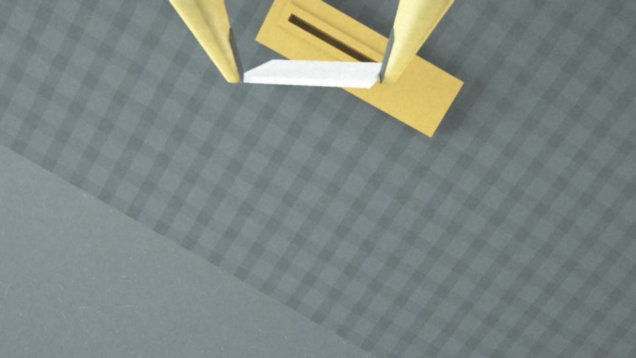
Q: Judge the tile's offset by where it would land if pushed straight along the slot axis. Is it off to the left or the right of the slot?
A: left

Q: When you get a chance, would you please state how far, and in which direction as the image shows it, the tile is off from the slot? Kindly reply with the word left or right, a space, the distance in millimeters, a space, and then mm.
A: left 6.0 mm

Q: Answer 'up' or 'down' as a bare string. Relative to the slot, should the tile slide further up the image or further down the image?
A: up

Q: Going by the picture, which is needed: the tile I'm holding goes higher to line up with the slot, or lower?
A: higher

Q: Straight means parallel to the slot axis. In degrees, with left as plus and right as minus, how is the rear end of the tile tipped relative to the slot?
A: +18°

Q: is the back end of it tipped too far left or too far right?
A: left

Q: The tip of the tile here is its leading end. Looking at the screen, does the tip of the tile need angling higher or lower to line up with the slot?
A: Lower

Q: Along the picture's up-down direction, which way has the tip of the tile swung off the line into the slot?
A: Upward

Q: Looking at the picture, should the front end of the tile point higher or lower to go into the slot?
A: lower

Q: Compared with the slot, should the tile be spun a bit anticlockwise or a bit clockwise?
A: clockwise

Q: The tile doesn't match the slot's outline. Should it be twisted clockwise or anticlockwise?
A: clockwise
